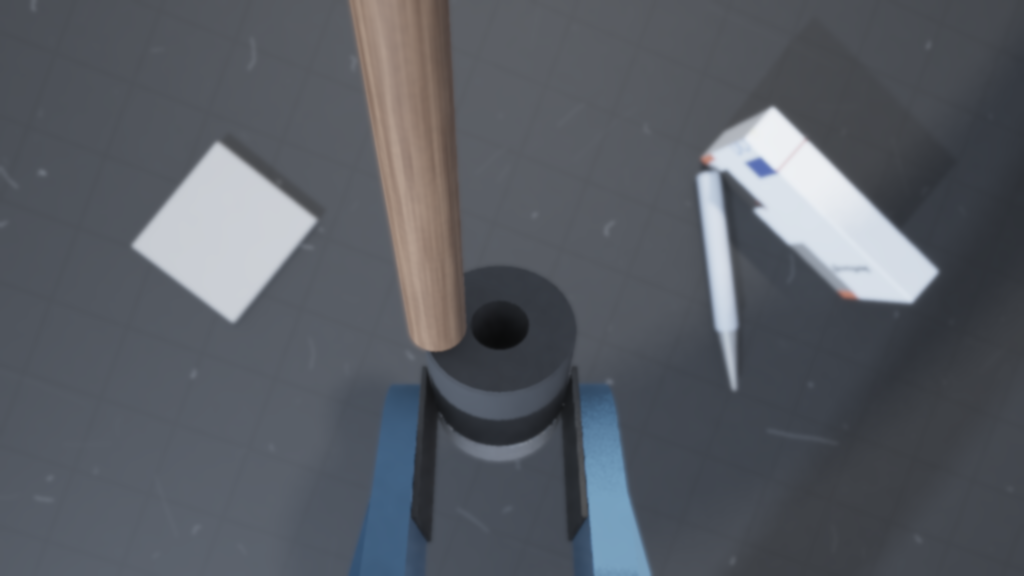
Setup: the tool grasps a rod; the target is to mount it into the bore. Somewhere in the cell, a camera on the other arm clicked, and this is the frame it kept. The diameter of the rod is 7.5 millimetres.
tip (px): [437, 327]
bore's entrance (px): [499, 324]
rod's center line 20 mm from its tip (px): [424, 216]
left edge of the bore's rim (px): [470, 326]
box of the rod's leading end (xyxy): [408, 304, 466, 351]
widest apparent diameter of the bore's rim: 59 px
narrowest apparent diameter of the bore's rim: 49 px
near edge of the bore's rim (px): [502, 350]
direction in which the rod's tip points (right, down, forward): [-0.03, 0.63, 0.78]
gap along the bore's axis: 2 mm
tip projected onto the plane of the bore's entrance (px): [438, 334]
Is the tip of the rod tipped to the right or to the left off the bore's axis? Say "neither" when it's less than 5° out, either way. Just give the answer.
neither
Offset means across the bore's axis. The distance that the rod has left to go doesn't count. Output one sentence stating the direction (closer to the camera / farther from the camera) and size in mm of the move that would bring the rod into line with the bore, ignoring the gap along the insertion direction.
Move it 1 mm farther from the camera.
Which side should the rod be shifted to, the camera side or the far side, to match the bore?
The far side, 1 mm.
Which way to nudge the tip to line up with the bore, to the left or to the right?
right
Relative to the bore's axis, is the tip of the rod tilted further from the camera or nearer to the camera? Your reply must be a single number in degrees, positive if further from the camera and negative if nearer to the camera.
-3
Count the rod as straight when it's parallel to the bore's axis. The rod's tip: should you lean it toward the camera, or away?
away
